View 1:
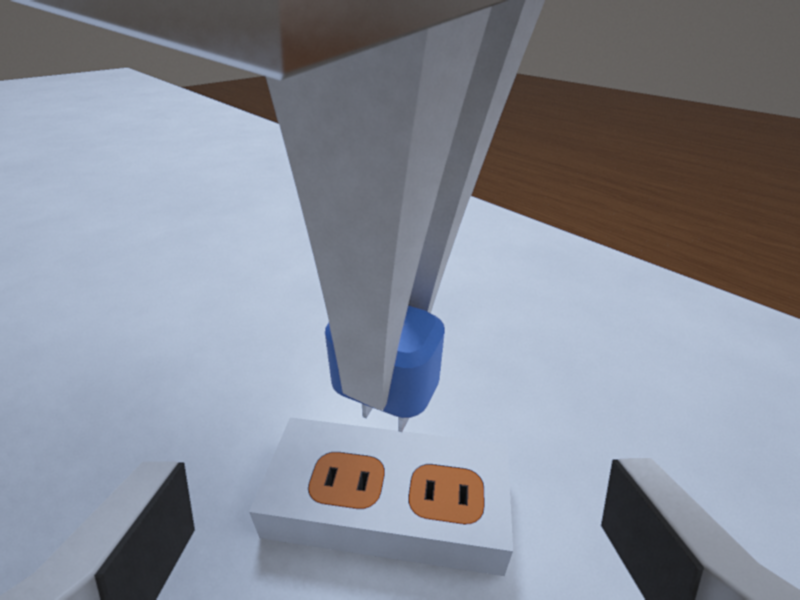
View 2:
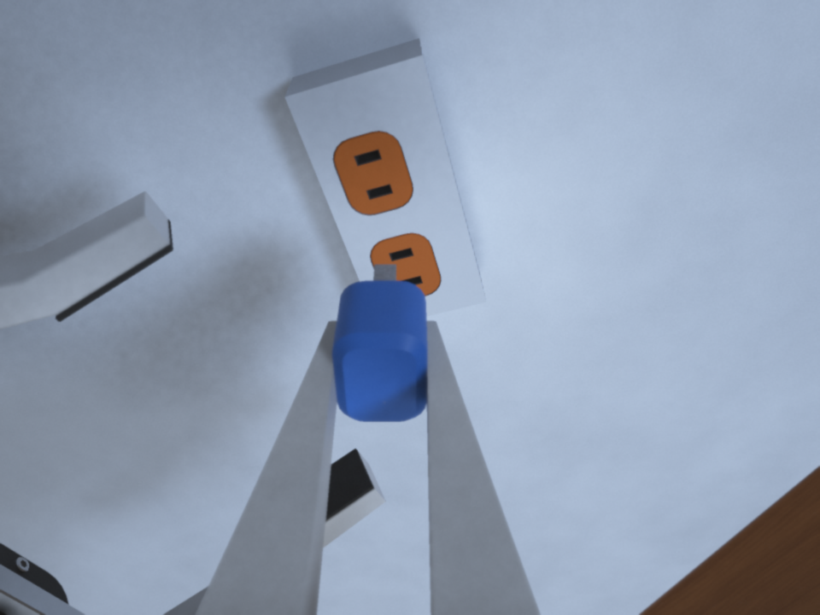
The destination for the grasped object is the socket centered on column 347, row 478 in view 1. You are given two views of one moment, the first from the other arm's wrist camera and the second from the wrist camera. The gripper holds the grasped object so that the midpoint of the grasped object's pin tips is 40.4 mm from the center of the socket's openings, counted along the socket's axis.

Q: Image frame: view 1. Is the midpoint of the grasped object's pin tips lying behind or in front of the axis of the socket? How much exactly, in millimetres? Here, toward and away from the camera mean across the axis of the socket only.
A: 5 mm in front
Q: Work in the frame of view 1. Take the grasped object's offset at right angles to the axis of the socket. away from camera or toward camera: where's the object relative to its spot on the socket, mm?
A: toward camera, 5 mm
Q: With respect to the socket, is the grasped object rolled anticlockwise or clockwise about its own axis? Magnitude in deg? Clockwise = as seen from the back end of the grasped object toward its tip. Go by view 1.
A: 16° clockwise
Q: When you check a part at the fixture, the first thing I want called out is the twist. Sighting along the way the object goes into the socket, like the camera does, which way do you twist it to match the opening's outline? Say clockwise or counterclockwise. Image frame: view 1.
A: counterclockwise
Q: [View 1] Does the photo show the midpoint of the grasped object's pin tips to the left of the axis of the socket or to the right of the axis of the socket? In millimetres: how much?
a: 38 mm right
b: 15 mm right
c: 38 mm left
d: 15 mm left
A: b
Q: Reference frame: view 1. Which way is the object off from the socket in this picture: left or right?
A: right
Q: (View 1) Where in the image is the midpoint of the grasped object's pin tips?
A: [386, 418]
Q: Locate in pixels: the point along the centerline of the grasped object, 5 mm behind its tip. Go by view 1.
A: [386, 408]
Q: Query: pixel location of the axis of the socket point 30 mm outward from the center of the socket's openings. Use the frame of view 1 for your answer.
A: [341, 430]
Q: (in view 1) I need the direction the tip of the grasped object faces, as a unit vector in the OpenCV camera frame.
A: [-0.02, 0.77, 0.64]
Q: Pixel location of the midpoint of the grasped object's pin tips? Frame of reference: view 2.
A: [386, 283]
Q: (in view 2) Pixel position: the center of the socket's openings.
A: [373, 175]
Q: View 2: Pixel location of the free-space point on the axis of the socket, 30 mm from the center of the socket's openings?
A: [372, 219]
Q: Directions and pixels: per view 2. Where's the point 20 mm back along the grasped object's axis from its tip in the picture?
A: [383, 327]
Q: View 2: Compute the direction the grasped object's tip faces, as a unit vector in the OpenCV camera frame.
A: [0.00, -0.62, 0.78]
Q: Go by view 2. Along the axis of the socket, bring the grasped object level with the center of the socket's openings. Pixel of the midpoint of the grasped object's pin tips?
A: [385, 217]
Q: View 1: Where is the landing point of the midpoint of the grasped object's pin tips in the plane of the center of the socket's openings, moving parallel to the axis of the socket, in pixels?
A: [387, 486]
